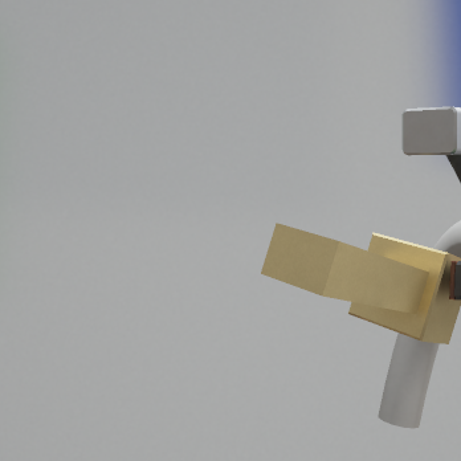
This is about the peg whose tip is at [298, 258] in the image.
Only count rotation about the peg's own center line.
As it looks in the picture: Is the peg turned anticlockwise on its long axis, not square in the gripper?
No
